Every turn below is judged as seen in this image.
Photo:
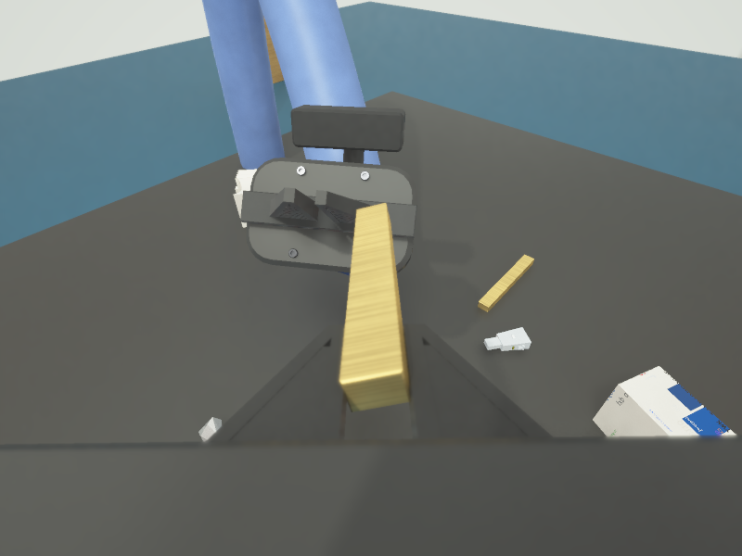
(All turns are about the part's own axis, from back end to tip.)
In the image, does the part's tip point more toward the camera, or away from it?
away

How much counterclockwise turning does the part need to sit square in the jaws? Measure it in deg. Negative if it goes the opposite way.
-12.8

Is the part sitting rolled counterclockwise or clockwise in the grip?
counterclockwise
